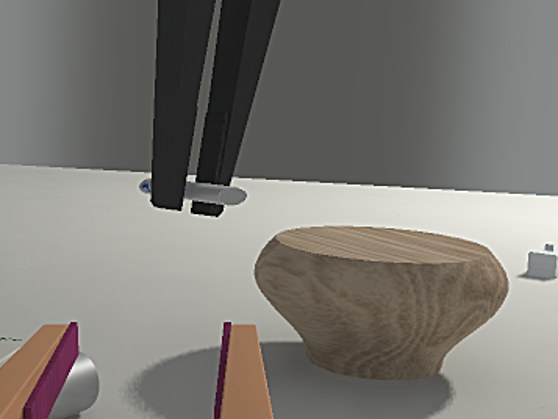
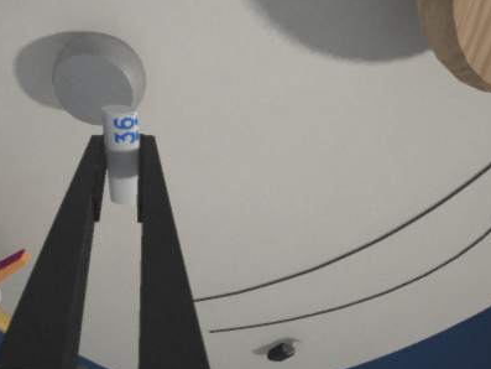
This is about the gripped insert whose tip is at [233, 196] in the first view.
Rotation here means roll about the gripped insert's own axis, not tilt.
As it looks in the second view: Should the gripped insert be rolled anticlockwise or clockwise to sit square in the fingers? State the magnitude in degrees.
10° anticlockwise
